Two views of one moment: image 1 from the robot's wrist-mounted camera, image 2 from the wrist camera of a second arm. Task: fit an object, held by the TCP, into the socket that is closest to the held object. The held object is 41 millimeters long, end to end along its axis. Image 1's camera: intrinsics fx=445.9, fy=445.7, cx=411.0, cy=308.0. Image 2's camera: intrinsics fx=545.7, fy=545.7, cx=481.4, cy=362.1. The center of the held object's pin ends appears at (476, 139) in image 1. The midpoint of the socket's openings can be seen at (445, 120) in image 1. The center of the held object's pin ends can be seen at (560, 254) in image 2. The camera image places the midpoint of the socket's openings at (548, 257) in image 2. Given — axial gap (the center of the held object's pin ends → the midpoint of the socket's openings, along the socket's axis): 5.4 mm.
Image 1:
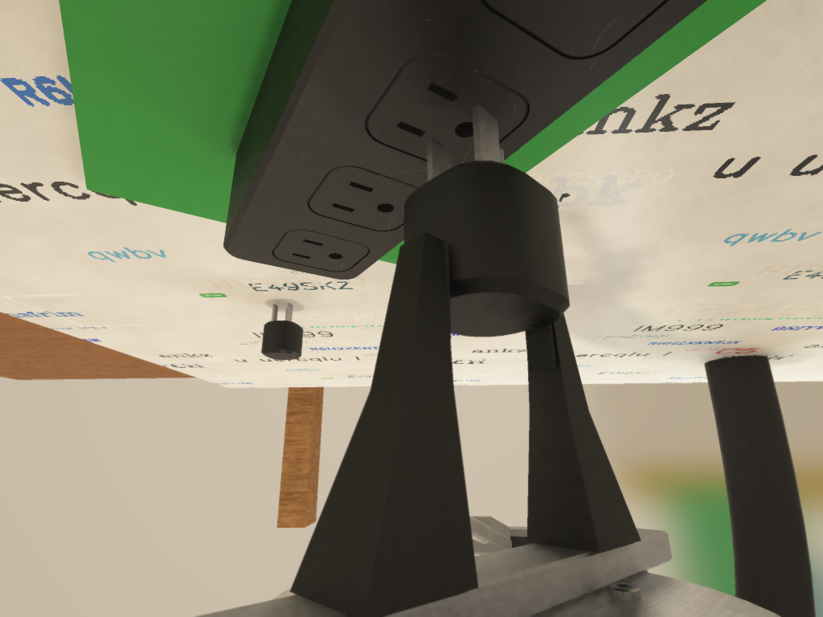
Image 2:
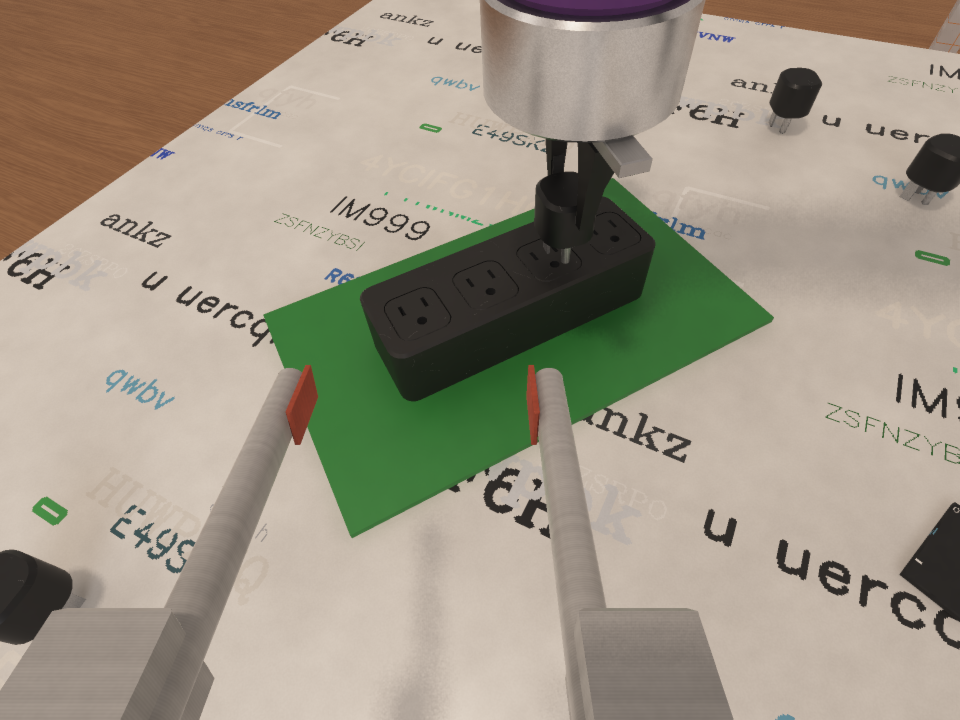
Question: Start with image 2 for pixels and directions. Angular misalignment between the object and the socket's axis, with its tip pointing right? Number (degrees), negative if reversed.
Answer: 0

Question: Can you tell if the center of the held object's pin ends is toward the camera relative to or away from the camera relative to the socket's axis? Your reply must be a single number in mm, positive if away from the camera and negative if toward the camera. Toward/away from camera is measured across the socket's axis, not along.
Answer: -2

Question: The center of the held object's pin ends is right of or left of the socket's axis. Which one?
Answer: right

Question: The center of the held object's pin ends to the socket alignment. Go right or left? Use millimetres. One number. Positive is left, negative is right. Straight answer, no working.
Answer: +6

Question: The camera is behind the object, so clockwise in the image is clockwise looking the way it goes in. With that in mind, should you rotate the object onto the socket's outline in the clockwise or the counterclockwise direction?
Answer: Rotate it in the counterclockwise direction.

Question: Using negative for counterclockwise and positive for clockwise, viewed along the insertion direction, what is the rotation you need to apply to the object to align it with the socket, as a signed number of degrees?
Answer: -12°

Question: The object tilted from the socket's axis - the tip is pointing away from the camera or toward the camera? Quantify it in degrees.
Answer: 0 degrees
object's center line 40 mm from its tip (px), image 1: (486, 312)
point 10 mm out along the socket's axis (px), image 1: (446, 158)
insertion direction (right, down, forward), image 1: [0.00, -0.95, 0.32]
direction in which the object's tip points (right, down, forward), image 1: [0.00, -0.95, 0.32]
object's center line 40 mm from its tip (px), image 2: (566, 190)
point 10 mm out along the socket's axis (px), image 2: (549, 243)
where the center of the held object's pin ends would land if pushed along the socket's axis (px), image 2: (560, 261)
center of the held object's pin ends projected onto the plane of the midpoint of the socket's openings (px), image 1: (475, 119)
